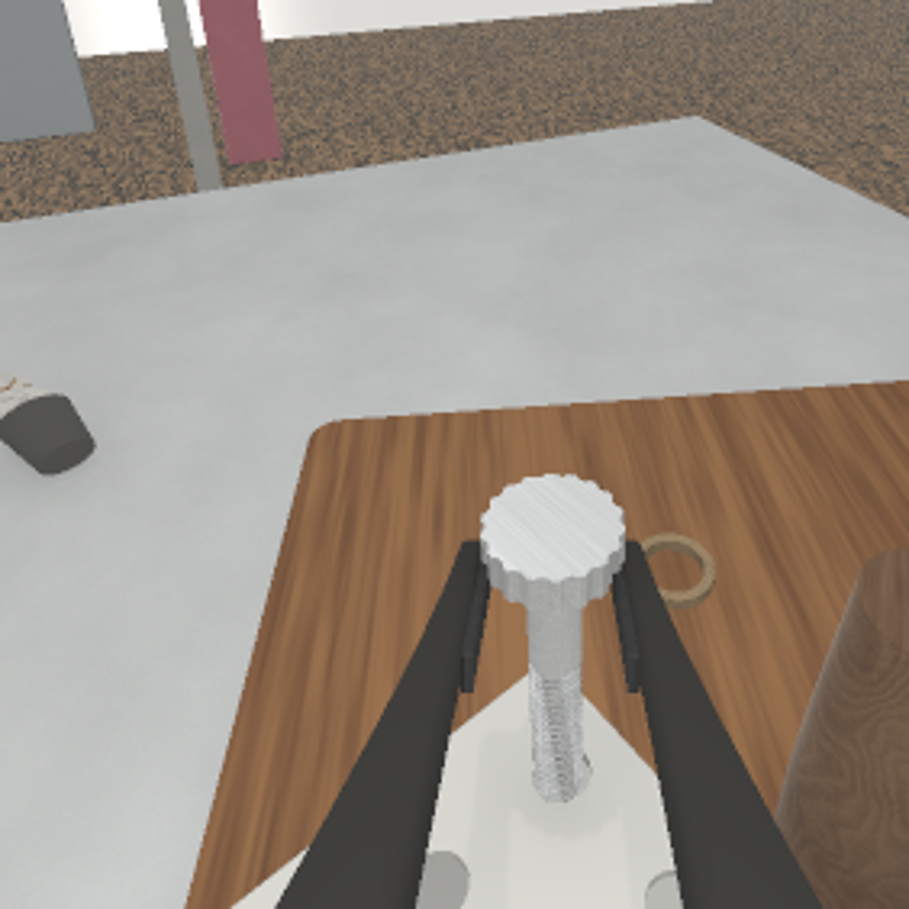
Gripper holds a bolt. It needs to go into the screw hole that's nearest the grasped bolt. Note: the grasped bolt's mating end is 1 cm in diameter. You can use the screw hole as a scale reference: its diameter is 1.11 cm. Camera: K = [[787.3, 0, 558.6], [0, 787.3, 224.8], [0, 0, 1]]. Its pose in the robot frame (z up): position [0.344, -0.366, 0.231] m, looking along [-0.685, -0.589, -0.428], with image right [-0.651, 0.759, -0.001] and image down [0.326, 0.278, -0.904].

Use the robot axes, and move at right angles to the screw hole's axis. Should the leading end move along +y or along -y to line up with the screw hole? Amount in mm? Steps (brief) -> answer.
Move right ≈ 1.2 mm, along [-0.65, 0.76, 0.00]
Move to the far side ≈ 3.0 mm, along [-0.76, -0.65, 0.00]
y: 1.2 × 0.76 + 3.0 × -0.65 = -1.0 mm
So: 1.0 mm -y
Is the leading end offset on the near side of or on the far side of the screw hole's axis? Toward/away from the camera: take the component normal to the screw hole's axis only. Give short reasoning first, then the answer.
Leading end at (557, 778), screw hole at (563, 771)
Gap along the axis ≈ 2.7 mm
Pushed straight in, it lands at (557, 786)
Its miss has a component of 15.7 px to the near side
Scale that way ≈ 5.28 px/mm
Offset = 15.7 / 5.28 = 3.0 mm
So: near side
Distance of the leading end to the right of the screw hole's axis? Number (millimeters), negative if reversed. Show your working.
Leading end at (557, 778), screw hole at (563, 771)
Gap along the axis ≈ 2.7 mm
Pushed straight in, it lands at (557, 786)
Its miss has a component of 6.0 px left
Scale that way ≈ 4.96 px/mm
Offset = 6.0 / 4.96 = 1.2 mm
So: -1.2
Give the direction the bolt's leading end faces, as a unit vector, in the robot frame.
[0.02, 0.03, -1.00]
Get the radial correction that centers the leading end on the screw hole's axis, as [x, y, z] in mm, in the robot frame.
[-3.1, -1.0, 0.0]
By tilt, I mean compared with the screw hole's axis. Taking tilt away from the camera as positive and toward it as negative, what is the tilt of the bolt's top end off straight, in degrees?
+2°
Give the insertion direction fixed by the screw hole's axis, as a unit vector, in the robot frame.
[0.00, 0.00, -1.00]
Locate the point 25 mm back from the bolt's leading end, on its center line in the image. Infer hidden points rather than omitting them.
(556, 692)
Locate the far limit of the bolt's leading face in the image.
(557, 754)
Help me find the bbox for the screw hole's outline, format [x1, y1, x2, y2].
[536, 743, 591, 800]
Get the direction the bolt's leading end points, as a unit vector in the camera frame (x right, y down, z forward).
[0.01, 0.92, 0.40]
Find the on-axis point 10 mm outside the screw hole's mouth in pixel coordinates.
(563, 740)
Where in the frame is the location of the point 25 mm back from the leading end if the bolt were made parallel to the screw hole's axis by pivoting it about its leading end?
(557, 697)
